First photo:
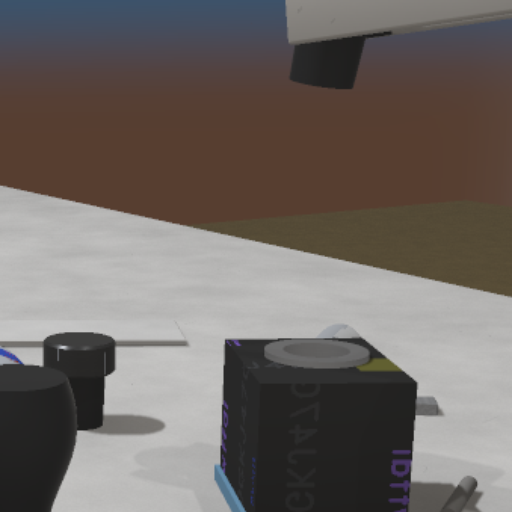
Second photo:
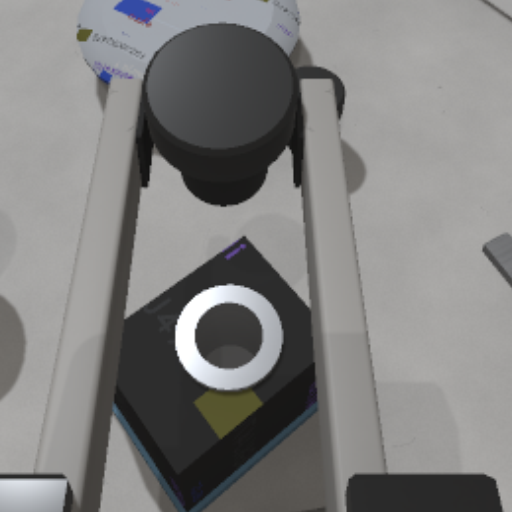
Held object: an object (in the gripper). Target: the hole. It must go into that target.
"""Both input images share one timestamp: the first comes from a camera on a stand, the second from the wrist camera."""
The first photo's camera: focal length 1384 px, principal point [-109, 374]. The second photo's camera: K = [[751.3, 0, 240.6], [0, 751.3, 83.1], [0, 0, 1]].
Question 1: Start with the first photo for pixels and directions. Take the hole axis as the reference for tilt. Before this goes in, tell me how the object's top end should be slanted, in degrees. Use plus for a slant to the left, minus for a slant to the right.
+8.8°
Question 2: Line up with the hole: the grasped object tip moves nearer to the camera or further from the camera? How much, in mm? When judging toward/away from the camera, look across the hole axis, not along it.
Nearer, 1.4 mm
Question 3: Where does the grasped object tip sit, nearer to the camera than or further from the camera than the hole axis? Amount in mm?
Further, 1.4 mm
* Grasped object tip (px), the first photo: [321, 83]
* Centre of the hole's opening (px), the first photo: [316, 350]
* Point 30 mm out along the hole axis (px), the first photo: [321, 254]
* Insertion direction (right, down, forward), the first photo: [0.02, 0.97, 0.25]
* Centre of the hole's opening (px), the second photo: [228, 334]
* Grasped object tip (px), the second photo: [224, 165]
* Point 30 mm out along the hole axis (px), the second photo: [227, 287]
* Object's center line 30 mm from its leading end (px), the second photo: [220, 93]
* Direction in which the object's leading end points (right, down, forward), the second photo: [0.00, 0.52, 0.85]
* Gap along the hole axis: 80.9 mm
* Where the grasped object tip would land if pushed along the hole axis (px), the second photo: [229, 324]
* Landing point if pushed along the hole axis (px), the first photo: [307, 348]
